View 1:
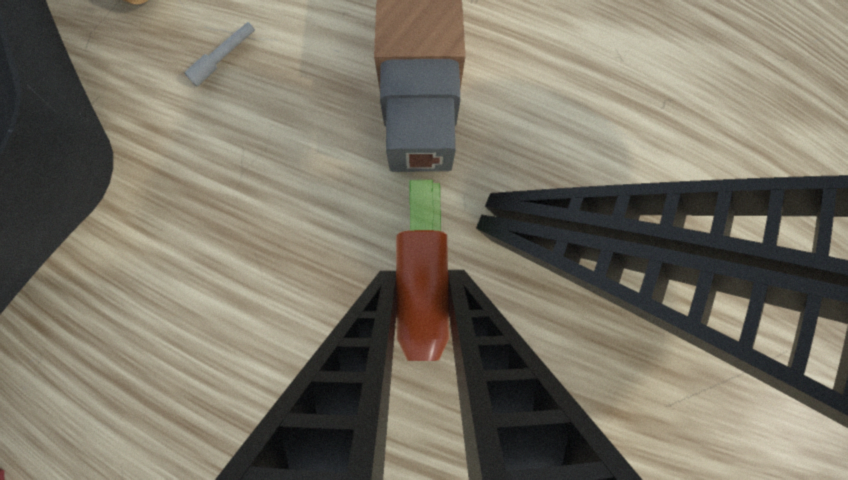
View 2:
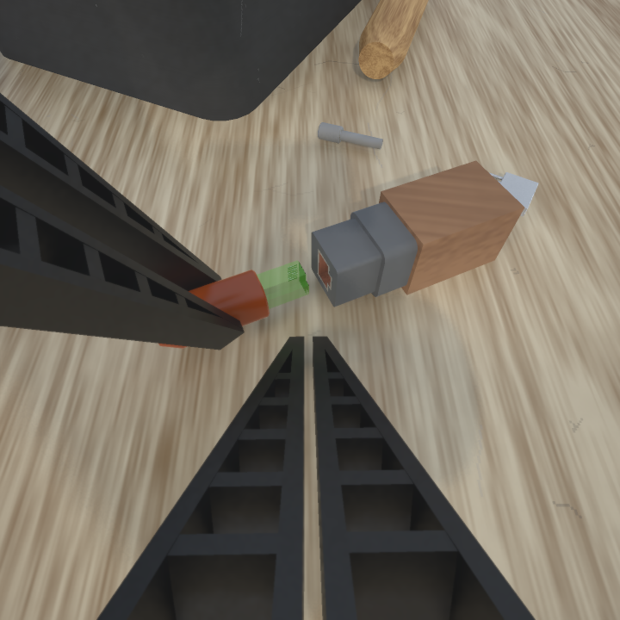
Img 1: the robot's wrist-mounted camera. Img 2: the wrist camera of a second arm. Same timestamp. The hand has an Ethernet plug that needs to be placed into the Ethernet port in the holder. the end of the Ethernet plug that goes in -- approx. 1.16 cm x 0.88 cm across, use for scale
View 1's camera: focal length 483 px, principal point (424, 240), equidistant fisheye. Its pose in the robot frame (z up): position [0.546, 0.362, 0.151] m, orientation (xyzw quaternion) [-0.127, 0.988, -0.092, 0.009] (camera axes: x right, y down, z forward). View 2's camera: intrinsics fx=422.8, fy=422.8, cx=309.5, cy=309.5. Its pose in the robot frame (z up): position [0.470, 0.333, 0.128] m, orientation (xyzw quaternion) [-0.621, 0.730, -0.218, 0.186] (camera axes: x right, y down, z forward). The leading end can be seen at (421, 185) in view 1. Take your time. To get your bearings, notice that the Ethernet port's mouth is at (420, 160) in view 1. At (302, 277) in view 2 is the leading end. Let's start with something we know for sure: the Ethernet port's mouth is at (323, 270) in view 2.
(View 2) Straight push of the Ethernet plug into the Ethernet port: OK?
Yes. It's lined up and straight, so push it straight in.

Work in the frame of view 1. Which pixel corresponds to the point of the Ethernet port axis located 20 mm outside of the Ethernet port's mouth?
(421, 225)

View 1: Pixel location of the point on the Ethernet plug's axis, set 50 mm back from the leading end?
(423, 357)

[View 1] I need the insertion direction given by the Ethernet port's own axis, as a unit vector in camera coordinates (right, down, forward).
[-0.01, -0.98, 0.18]

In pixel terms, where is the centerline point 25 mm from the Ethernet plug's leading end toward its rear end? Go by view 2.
(232, 303)

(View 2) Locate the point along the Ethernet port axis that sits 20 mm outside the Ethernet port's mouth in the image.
(269, 290)

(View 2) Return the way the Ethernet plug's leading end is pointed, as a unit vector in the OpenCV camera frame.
[0.91, -0.35, 0.23]

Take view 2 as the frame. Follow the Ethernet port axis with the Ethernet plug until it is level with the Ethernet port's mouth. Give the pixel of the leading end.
(323, 270)

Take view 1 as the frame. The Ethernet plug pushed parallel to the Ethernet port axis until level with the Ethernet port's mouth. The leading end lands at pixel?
(420, 160)
